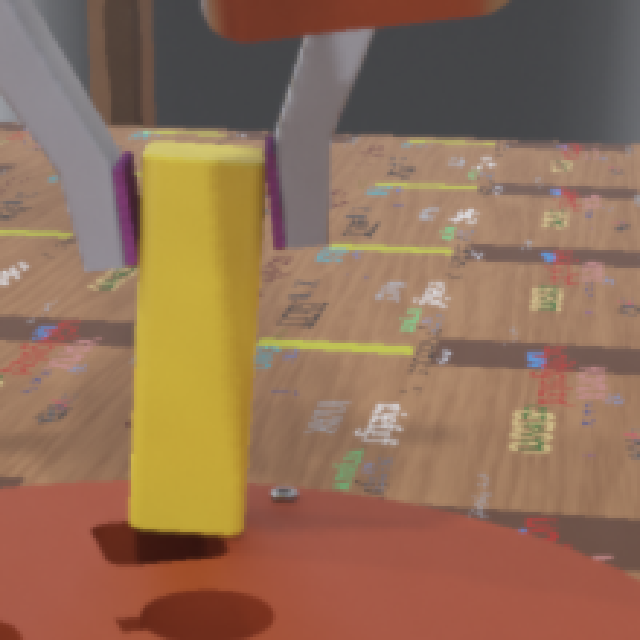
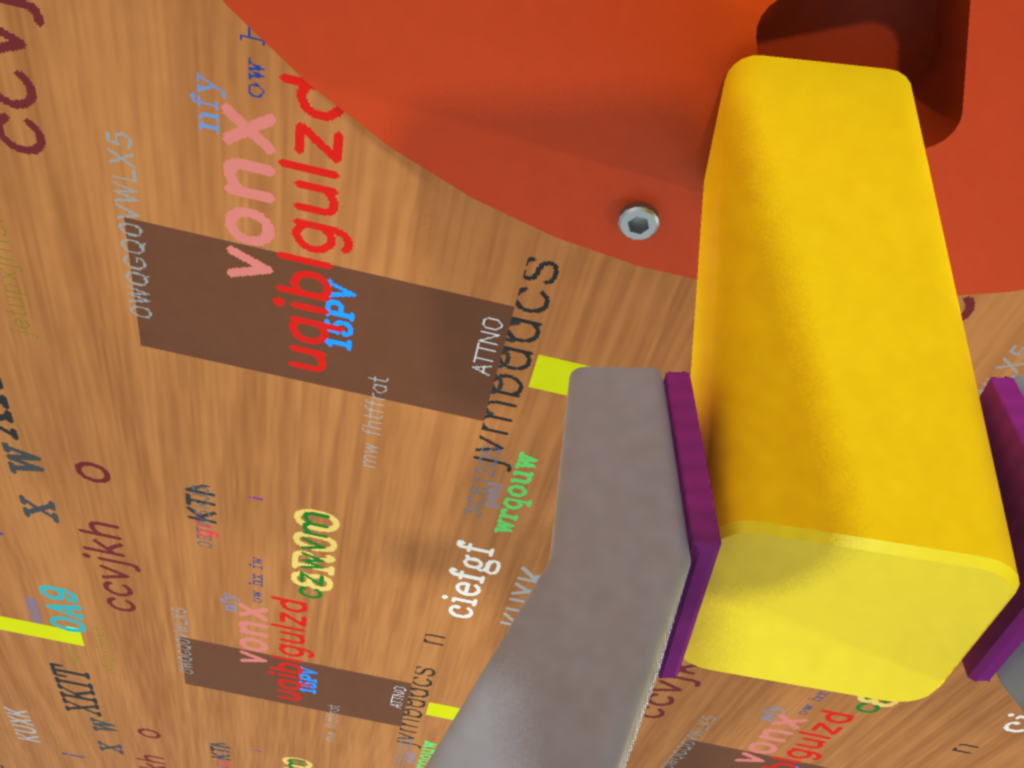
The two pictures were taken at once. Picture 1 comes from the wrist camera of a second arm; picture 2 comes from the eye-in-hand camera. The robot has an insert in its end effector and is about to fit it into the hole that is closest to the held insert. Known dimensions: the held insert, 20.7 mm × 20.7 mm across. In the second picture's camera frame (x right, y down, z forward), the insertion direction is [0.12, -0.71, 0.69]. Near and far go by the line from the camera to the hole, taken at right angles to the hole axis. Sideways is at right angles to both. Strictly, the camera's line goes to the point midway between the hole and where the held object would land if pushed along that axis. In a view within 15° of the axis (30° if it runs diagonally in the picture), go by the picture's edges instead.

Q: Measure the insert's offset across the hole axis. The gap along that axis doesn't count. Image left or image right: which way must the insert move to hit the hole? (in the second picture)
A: Image right
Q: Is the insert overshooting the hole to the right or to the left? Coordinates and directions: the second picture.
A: left
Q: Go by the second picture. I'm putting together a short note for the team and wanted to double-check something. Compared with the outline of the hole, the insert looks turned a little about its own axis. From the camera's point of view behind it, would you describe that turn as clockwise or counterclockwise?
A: Clockwise
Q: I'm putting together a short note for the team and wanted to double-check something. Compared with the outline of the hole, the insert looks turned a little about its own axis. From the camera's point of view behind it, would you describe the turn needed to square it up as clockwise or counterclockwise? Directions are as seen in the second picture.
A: Counterclockwise
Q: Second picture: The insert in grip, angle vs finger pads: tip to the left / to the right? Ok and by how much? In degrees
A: 10 degrees right
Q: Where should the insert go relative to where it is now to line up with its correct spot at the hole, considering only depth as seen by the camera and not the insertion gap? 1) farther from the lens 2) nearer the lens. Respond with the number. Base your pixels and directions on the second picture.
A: 2
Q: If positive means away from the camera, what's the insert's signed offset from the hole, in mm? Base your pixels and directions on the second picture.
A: +5 mm
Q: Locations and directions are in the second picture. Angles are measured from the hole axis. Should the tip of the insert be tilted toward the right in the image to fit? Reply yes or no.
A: no
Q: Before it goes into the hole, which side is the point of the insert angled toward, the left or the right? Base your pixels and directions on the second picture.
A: It's angled toward the right.
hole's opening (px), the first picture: [158, 539]
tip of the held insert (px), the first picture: [188, 515]
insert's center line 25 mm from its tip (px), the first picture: [195, 383]
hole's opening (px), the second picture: [861, 75]
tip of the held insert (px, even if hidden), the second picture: [801, 140]
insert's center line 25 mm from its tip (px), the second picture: [809, 274]
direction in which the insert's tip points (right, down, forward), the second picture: [0.18, -0.72, 0.67]
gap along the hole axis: 2 mm
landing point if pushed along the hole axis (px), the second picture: [799, 132]
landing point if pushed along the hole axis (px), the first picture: [188, 524]
